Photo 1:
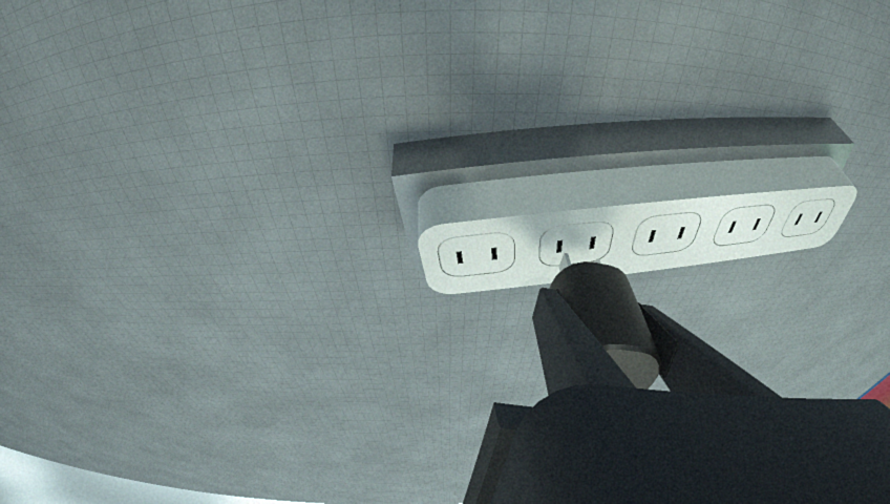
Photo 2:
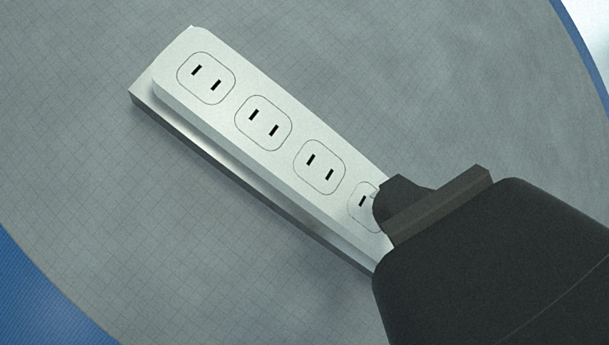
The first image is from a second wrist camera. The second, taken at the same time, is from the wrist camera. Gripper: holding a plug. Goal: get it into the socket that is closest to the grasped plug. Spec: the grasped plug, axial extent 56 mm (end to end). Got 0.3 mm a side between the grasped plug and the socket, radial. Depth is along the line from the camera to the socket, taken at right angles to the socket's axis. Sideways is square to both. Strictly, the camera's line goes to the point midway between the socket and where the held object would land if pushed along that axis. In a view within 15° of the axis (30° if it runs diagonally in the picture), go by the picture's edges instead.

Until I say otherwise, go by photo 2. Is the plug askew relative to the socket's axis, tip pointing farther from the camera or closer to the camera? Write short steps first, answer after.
Tip at [379, 202]
10 mm back along its center line: [388, 206]
If it were straight, that would be at [390, 201]
The difference has a component of 1.8 px closer to the camera
At about 1.53 px/mm, that's 1.8 / 1.53 = 1.2 mm
Its tail end leans asin(1.2 / 10) = 7° that way, so its tip points farther from the camera
So: farther
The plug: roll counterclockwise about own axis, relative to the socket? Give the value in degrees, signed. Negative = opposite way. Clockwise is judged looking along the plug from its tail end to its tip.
-17
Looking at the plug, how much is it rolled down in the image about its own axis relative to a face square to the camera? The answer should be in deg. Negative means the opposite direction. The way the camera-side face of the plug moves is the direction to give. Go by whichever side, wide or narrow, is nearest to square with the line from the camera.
-34
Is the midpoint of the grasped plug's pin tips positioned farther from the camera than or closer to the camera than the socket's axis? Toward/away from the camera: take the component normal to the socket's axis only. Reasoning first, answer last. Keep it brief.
Photo 2: tip at [379, 202], socket at [370, 207]
Photo 1: tip at [579, 262], socket at [576, 244]
Let g be the gap along the axis, d the offset away from photo 2's camera, and s the offset downward in photo 2
s ≈ -2.5 mm
In photo 2 it looks 4.8 mm out along the axis: 0.56 g + 0.83 d + 0.01 s = 4.8
In photo 1 it looks -0.8 mm across the axis (right is positive): -0.93 d - 0.37 s = -0.8
Solving: g = 5.9 mm, d = 1.9 mm
So: farther
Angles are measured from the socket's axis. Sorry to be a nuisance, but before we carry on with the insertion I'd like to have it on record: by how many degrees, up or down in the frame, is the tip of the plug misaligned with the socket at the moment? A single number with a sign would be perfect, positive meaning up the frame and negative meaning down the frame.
+14°
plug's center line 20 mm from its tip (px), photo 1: [590, 297]
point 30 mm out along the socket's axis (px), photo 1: [595, 311]
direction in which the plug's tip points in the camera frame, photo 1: [0.04, -0.56, 0.83]
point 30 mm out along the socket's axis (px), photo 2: [405, 205]
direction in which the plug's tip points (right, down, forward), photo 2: [-0.27, -0.11, 0.96]
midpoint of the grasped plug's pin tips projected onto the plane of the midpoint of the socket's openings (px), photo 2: [372, 202]
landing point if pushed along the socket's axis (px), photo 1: [575, 250]
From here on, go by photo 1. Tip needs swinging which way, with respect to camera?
Toward the camera.
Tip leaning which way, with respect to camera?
Away from the camera.
